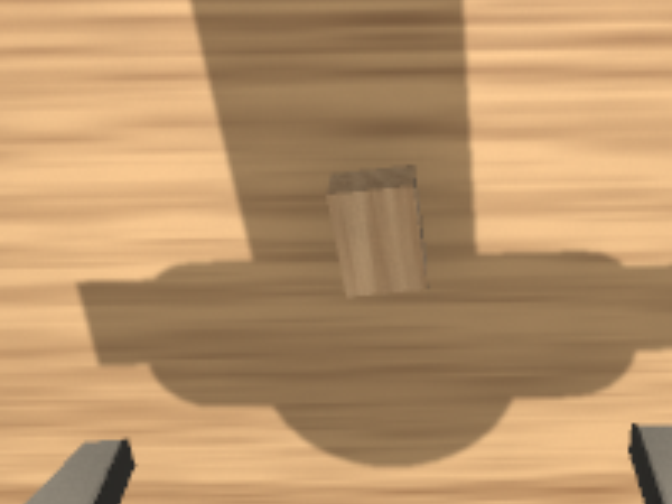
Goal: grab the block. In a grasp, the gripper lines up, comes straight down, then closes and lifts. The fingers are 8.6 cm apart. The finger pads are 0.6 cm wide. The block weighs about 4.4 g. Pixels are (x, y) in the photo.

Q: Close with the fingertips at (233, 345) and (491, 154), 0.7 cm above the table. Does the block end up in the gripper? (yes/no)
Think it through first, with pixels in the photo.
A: Way in: clear.
The fingers overlap it by 0.5 cm from their tips.
Width at the pads: 2.6 cm
Once gripped, the pads press on it about 15° from head-on.
Weight: about 4.4 g
Center of mass: (379, 231), 0.1 cm horizontally from the middle of where it's gripped
The pads can hold that.
Answer: yes
